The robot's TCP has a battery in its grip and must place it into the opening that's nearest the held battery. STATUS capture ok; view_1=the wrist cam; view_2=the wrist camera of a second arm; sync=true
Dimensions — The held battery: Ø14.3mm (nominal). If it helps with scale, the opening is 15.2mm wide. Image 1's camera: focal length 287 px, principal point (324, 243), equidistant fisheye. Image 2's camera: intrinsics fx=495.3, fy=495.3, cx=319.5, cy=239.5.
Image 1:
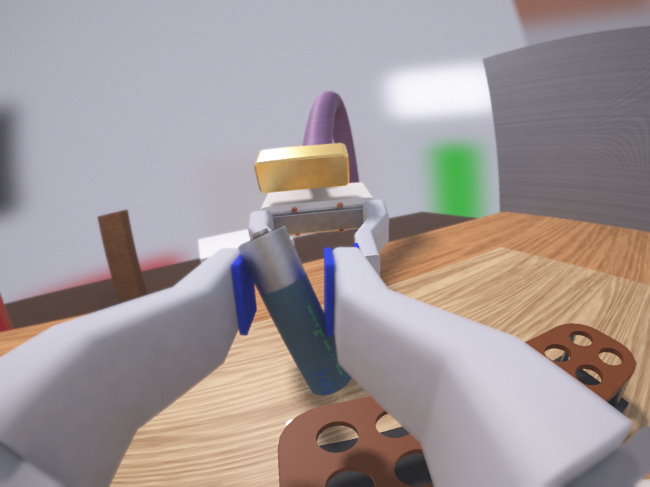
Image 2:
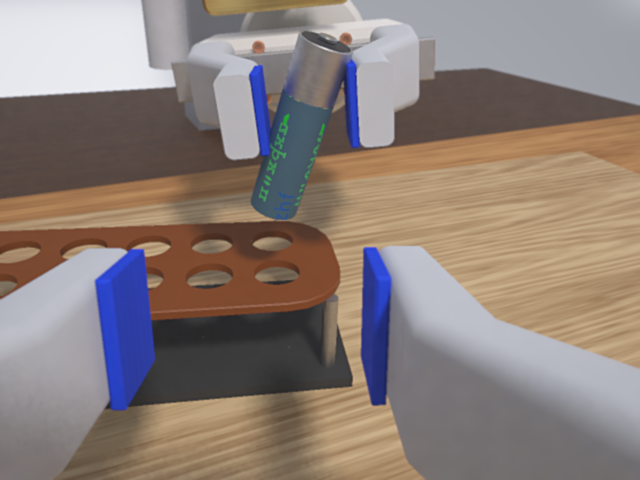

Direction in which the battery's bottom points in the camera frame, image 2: [-0.31, 0.79, 0.53]
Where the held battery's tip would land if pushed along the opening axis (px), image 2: (274, 277)
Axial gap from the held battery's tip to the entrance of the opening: 25.1 mm
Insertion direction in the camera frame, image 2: [-0.03, 0.88, 0.48]
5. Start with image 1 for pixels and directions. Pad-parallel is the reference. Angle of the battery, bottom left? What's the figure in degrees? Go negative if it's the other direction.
-23
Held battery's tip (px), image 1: (331, 381)
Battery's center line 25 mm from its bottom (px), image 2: (297, 132)
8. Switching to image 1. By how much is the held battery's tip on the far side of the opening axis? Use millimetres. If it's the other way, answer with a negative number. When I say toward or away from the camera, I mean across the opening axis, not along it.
+3.1
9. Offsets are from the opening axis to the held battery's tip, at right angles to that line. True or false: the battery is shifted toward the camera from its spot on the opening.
False
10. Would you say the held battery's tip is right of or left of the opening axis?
Right
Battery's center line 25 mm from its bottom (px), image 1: (298, 315)
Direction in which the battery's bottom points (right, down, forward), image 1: [0.39, 0.91, 0.12]
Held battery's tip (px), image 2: (273, 207)
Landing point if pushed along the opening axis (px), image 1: (338, 429)
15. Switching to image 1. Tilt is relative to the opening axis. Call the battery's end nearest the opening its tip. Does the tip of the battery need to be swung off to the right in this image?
No.
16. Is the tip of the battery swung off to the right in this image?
Yes.
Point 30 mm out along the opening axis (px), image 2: (276, 188)
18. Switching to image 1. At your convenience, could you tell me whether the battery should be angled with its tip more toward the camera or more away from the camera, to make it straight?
Away
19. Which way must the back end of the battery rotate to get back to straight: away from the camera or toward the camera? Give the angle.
Toward the camera, 7°
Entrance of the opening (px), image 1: (337, 436)
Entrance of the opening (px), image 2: (276, 272)
